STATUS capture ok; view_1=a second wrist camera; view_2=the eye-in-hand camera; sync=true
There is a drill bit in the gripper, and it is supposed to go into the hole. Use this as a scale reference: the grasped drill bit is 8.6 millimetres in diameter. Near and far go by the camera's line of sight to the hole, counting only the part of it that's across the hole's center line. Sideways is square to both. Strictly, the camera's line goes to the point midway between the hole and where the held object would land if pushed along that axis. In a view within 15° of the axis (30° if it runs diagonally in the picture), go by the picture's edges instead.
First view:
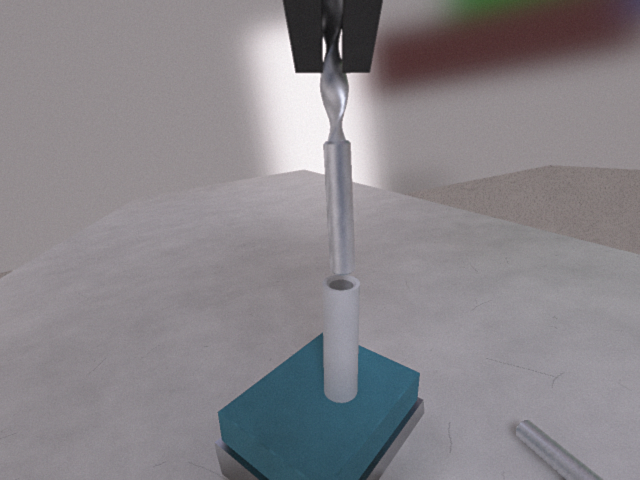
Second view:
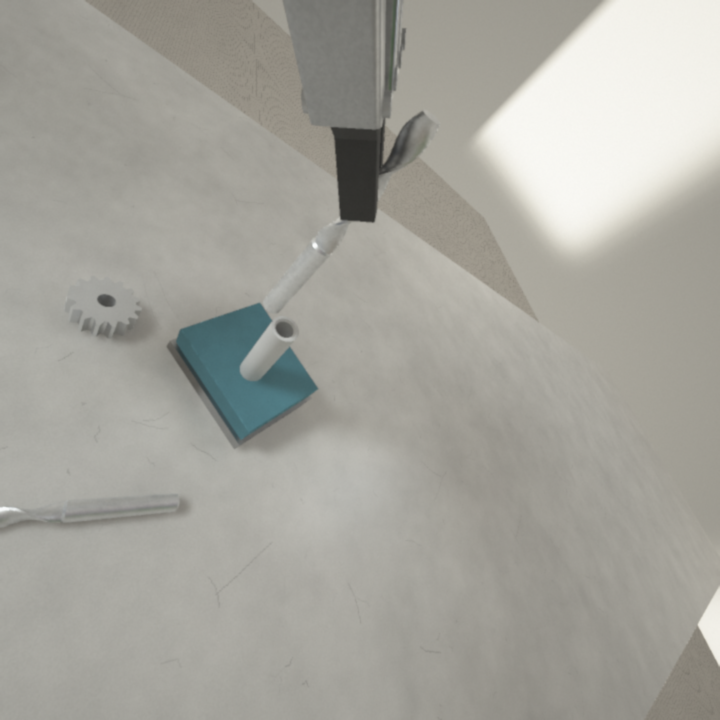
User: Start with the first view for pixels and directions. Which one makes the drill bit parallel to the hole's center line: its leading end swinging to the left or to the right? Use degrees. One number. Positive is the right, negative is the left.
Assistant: -2.8
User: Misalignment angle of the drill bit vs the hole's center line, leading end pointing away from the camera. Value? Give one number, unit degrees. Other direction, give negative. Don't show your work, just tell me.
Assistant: -4.4
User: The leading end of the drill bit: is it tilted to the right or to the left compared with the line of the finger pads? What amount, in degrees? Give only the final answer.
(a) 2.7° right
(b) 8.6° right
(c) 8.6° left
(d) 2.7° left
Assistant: a
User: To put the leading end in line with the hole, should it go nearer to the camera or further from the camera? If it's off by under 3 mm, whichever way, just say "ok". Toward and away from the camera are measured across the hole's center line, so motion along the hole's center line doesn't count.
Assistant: further
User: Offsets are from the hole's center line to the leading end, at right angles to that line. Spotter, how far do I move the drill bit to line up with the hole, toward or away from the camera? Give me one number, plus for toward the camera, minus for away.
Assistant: -11.4 mm
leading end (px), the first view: (342, 271)
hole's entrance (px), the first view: (341, 283)
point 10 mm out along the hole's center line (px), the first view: (341, 258)
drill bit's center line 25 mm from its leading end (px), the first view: (339, 198)
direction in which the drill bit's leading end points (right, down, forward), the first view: [0.05, 0.95, 0.29]
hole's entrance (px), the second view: (285, 328)
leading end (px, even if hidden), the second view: (271, 306)
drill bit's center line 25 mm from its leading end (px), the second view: (299, 273)
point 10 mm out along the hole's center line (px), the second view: (293, 318)
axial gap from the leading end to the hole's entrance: 10.6 mm
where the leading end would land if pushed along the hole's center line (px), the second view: (263, 318)
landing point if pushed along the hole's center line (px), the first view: (342, 298)
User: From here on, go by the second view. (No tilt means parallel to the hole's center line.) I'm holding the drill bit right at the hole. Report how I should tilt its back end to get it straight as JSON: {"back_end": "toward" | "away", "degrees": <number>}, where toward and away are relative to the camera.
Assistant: {"back_end": "toward", "degrees": 3.6}
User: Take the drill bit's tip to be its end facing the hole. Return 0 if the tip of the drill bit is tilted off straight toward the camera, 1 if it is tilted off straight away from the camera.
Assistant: 0
